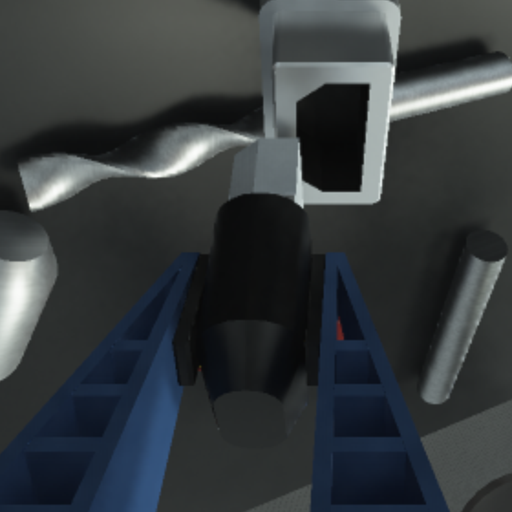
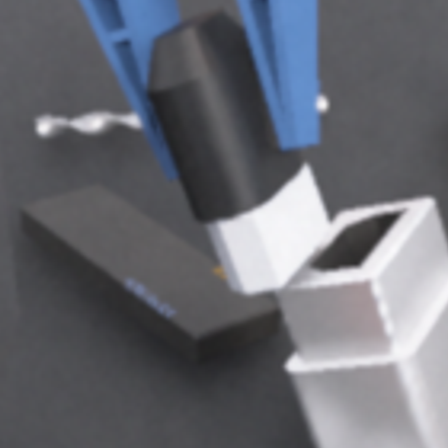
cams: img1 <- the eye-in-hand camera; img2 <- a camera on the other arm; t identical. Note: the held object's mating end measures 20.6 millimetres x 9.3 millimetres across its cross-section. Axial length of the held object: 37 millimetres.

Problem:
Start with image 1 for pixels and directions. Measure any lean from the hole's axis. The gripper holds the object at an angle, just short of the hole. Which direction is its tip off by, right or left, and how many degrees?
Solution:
Right, 2 degrees
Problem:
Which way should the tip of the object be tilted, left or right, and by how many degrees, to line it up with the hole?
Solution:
Left, 2 degrees
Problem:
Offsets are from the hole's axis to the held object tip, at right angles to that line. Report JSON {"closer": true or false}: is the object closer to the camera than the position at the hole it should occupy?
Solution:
{"closer": false}
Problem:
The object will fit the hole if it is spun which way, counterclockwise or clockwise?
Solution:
clockwise
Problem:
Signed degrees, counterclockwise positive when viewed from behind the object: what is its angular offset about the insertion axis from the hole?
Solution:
+3
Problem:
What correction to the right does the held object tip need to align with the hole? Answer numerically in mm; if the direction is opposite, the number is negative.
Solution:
8.8
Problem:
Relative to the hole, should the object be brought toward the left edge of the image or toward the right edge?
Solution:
It should be brought toward the right edge.
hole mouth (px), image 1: (331, 141)
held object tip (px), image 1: (271, 188)
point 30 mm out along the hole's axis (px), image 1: (340, 320)
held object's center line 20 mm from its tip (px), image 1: (261, 298)
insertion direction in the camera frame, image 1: [-0.05, -0.73, 0.69]
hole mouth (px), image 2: (356, 241)
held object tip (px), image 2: (279, 264)
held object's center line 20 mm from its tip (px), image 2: (231, 136)
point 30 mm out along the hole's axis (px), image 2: (292, 48)
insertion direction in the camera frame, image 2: [0.32, 0.91, 0.27]
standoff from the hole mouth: 1.4 mm
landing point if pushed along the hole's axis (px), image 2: (282, 273)
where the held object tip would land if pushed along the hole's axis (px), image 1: (271, 182)
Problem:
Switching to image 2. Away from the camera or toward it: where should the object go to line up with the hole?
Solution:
Away from it
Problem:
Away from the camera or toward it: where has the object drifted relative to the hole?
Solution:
Toward it
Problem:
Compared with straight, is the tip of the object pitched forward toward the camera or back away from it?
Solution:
The tip is pitched forward toward the camera.
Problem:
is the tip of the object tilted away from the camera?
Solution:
no
